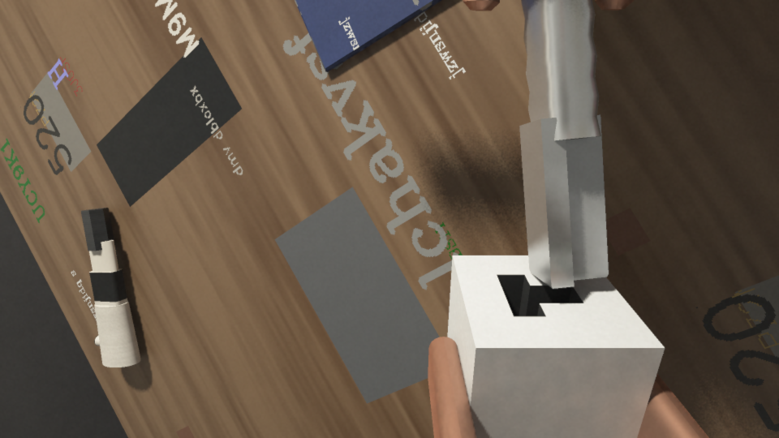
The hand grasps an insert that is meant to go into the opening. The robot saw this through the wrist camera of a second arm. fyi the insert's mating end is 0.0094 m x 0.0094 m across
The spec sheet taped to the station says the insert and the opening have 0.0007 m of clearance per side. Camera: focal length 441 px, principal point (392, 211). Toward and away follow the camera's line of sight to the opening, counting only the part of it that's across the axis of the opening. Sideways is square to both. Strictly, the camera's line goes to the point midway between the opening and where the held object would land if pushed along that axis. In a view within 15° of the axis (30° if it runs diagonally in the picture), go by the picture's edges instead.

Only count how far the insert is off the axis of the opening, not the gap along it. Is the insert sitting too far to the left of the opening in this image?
No

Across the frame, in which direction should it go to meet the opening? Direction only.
left

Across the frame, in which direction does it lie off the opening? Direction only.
right

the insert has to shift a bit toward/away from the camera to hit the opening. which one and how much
toward, 3 mm

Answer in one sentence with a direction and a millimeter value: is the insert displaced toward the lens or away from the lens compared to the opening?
It is displaced 3 mm away from the lens.

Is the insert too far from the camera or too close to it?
Too far from the camera, by 3 mm.

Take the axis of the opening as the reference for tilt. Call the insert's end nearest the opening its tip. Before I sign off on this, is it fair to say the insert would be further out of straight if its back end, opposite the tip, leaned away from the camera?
Yes

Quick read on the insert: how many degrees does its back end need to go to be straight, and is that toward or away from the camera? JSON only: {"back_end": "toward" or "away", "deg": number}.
{"back_end": "toward", "deg": 14}

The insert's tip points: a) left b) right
b

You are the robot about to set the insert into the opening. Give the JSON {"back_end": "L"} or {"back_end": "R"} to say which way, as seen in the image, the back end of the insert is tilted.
{"back_end": "L"}

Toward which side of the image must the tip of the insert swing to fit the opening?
Left
